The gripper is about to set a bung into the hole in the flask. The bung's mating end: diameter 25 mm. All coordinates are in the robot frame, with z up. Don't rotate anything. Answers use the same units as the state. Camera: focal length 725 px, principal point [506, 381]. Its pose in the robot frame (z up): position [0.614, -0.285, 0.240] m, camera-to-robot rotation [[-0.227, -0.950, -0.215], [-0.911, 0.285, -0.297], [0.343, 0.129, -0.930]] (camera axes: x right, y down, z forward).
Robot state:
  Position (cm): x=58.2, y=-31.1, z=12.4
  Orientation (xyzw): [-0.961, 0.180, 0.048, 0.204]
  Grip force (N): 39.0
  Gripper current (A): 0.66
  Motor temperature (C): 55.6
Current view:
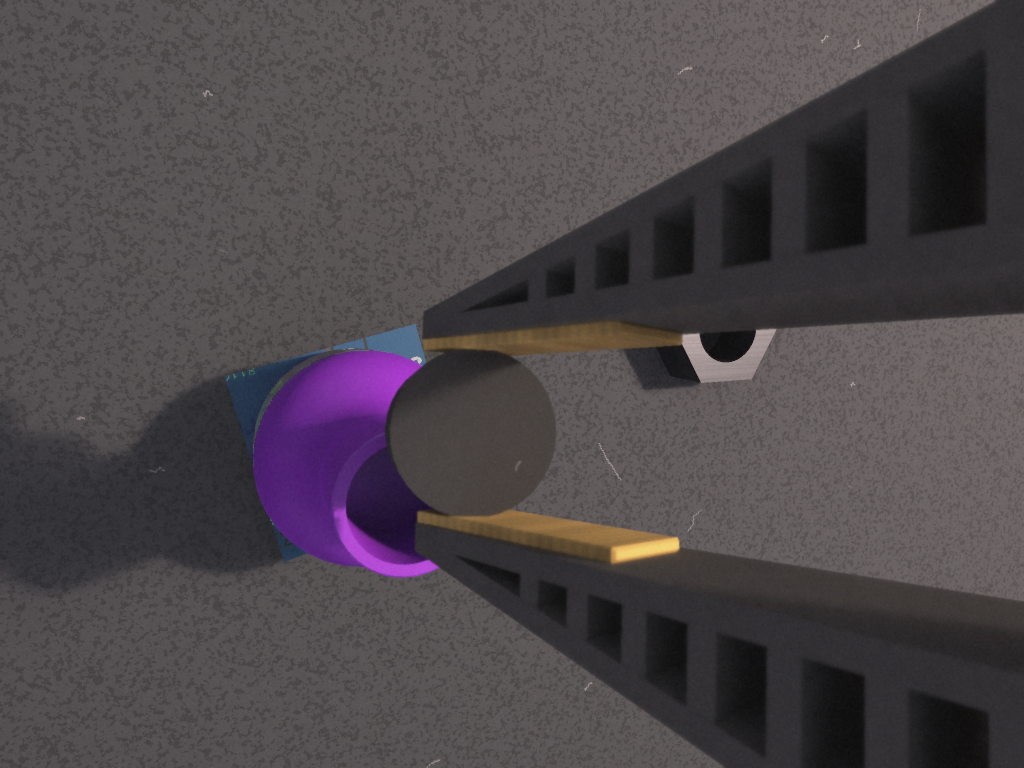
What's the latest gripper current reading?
0.66 A
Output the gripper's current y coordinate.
-31.1
